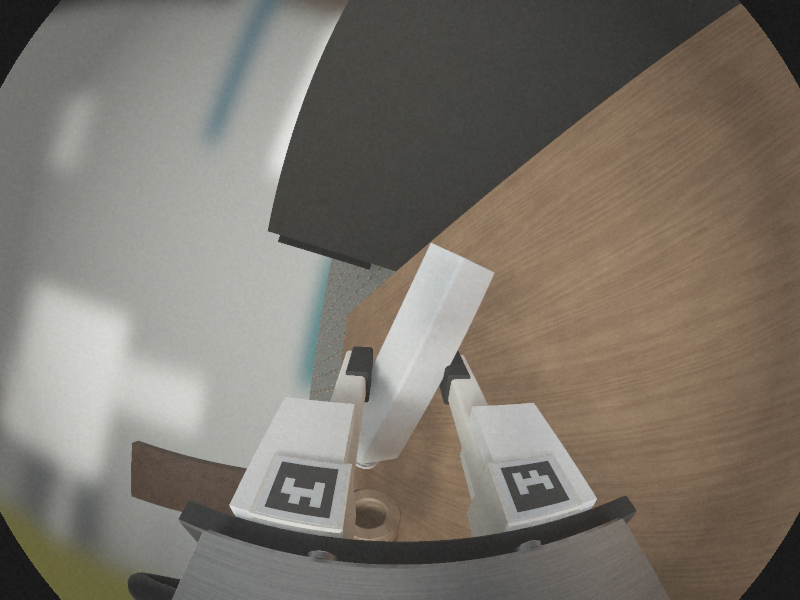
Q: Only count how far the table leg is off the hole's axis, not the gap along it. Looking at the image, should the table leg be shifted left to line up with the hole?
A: No
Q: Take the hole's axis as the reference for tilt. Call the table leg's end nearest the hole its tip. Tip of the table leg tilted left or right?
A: Left
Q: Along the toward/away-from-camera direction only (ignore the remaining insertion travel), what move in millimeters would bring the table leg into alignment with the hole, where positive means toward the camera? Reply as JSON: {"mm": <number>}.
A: {"mm": 17.8}
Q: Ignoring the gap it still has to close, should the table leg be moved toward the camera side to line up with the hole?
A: Yes
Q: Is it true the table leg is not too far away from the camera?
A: No
